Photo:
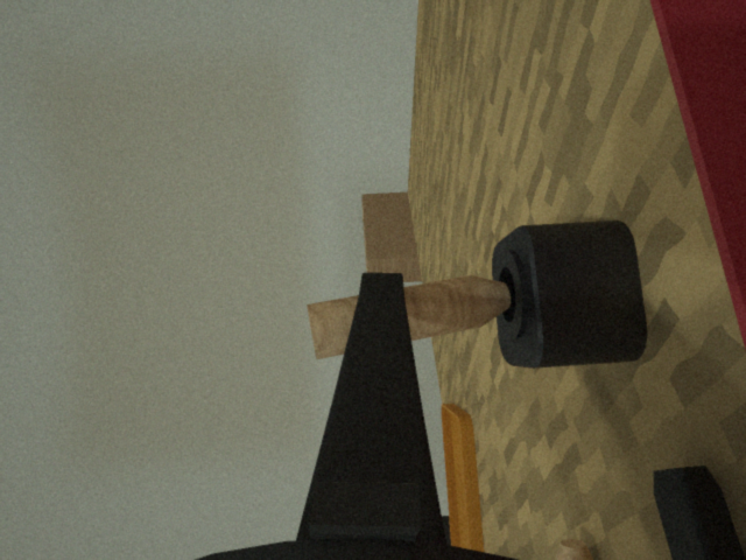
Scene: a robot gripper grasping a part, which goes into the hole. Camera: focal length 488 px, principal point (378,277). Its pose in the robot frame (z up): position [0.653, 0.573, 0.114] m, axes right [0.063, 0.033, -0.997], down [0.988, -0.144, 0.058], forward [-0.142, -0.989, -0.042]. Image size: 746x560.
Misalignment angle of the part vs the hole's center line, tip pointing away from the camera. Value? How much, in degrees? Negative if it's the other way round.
6

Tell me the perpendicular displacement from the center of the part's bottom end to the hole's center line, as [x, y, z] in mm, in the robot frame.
[-0.3, -0.3, 0.0]

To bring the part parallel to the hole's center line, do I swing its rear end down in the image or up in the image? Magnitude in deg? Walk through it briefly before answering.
Tip at (504,295)
50 mm back along its center line: (368,321)
If it were straight, that would be at (365,303)
The difference has a component of 17.3 px down in the image
At about 2.88 px/mm, that's 17.3 / 2.88 = 6.0 mm
Its rear end leans asin(6.0 / 50) = 7° that way, so its tip points up in the image
So: up, 7°

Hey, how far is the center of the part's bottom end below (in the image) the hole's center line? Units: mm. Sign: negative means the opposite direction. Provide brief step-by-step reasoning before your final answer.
Tip at (504,295), hole at (506,294)
Gap along the axis ≈ 0.9 mm
Pushed straight in, it lands at (507,295)
Its miss has a component of 0.7 px down in the image
Scale that way ≈ 2.8 px/mm
Offset = 0.7 / 2.8 = 0.2 mm
So: 0.2

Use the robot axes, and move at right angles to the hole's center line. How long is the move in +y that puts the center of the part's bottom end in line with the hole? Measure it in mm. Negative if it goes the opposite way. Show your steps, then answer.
Move down in the image ≈ -0.3 mm, along [1.00, -0.09, 0.00]
Move away from the camera ≈ 0.3 mm, along [-0.09, -1.00, 0.00]
y: -0.3 × -0.09 + 0.3 × -1.0 = -0.3 mm
So: -0.3
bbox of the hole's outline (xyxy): [498, 266, 515, 322]
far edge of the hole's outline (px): (498,295)
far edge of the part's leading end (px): (499,295)
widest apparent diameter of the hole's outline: 56 px
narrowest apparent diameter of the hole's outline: 17 px
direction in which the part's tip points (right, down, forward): [0.97, -0.17, 0.15]
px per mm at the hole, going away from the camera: 0.8
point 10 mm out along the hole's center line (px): (479,296)
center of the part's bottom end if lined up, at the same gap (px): (504,294)
